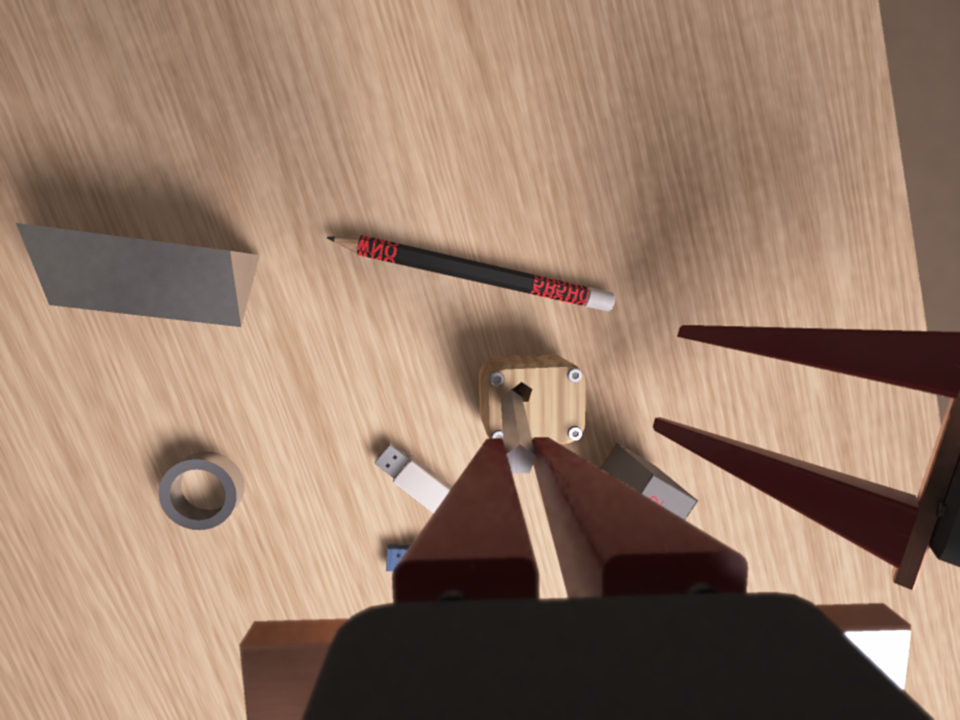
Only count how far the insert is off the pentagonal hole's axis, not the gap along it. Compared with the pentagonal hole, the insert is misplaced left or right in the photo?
Left
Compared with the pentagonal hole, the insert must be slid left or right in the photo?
Right
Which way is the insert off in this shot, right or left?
It's off to the left.
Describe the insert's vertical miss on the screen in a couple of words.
Too far down
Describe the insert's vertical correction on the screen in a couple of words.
Move it up
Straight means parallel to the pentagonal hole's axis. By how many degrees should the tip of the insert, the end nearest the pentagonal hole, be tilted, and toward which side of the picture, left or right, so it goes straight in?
7° to the left
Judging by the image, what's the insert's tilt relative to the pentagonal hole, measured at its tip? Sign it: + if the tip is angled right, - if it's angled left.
7°
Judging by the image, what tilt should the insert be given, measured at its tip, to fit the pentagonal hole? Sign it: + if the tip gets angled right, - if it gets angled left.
-7°
